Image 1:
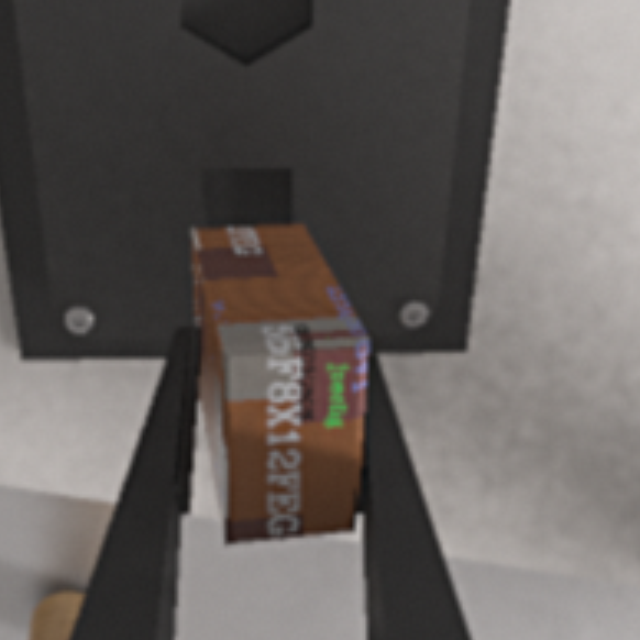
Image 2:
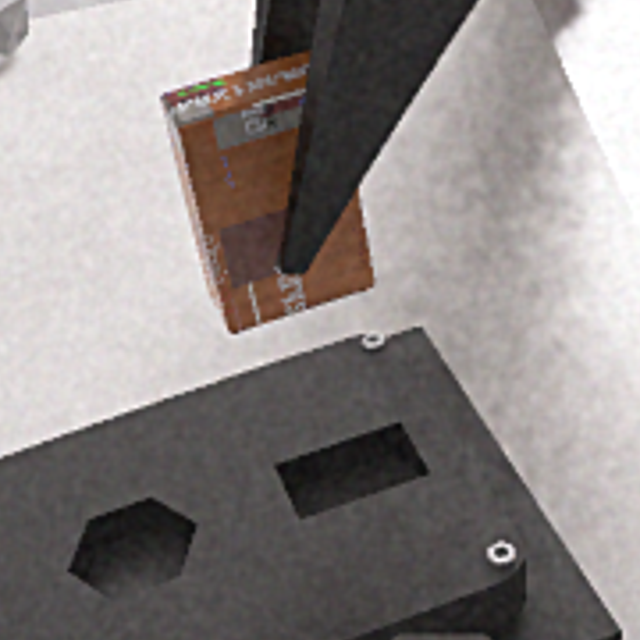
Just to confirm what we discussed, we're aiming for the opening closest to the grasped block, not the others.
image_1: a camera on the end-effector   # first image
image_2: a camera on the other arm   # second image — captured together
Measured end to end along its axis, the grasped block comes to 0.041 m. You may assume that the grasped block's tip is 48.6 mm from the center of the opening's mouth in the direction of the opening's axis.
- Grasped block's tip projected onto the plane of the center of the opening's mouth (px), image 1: (241, 210)
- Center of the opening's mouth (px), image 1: (248, 236)
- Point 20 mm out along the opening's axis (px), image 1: (251, 272)
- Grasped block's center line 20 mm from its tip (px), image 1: (267, 367)
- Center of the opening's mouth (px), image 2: (351, 469)
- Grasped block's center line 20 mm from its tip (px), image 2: (270, 196)
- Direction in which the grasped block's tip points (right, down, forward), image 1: [-0.16, -0.47, 0.87]
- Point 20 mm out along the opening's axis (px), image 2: (338, 396)
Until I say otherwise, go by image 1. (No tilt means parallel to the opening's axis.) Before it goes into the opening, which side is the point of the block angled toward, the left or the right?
It's angled toward the left.
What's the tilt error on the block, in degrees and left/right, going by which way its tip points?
6° left
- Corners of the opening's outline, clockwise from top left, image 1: (202, 168), (292, 167), (290, 298), (207, 299)
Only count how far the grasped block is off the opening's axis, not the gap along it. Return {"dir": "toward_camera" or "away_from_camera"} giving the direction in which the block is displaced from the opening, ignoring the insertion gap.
{"dir": "toward_camera"}
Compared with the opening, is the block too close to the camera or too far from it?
Too close
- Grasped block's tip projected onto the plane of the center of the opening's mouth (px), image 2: (328, 482)
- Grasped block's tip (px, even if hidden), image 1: (248, 309)
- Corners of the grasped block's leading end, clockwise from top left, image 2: (215, 296), (345, 254), (370, 289), (234, 334)
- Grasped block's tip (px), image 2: (291, 292)
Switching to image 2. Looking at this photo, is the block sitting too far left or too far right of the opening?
It's sitting too far left.
